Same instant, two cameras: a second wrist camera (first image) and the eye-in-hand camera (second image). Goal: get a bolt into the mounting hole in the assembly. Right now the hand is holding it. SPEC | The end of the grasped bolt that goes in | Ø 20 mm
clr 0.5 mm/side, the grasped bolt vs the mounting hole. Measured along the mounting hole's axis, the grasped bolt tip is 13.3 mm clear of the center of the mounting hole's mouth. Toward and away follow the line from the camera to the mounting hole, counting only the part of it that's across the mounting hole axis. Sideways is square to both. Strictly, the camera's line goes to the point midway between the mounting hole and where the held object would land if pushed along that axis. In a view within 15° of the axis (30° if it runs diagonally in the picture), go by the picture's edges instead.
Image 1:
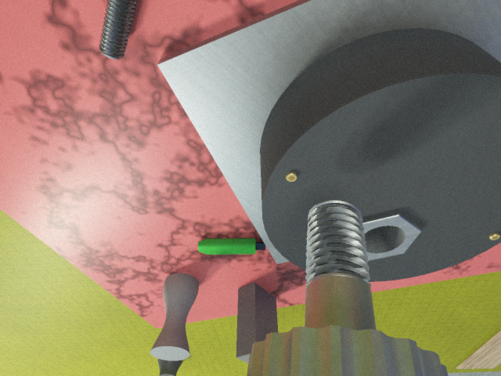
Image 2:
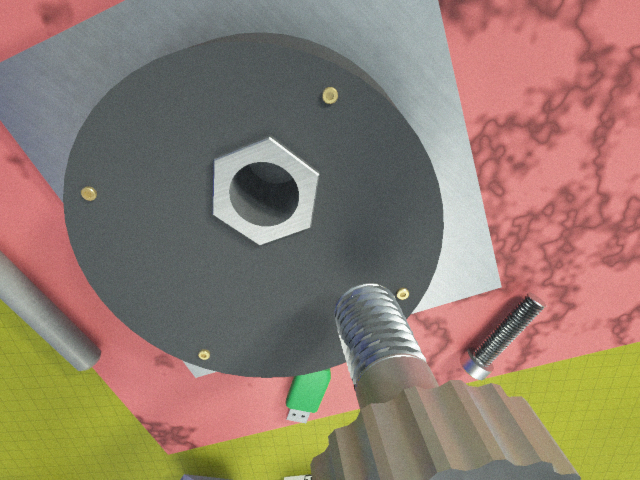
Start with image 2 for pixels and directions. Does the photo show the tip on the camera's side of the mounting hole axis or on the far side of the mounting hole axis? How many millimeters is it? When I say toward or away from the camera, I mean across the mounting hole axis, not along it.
far side, 31.1 mm
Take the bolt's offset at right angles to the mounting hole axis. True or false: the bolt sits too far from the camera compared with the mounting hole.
True
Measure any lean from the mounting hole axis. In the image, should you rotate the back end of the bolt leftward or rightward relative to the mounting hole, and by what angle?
Leftward, 8°
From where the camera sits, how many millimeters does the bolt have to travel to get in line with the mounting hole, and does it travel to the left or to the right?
31.1 mm, to the left
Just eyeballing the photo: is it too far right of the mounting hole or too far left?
It's too far right.
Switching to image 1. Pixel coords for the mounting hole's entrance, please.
(382, 240)
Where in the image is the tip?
(334, 216)
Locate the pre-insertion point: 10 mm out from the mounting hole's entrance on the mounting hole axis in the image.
(388, 258)
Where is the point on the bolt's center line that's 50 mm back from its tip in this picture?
(341, 359)
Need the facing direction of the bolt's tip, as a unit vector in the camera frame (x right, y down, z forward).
[0.15, -0.69, 0.71]
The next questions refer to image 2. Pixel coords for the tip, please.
(364, 307)
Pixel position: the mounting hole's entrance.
(264, 195)
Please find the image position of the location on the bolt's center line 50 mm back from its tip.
(422, 458)
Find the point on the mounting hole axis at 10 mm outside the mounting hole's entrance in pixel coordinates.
(260, 209)
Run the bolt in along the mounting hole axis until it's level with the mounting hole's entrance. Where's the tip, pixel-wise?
(360, 282)
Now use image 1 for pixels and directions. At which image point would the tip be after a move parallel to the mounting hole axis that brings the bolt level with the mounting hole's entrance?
(328, 191)
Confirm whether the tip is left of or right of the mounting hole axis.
left
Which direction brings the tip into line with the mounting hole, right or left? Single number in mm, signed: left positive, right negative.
-15.4
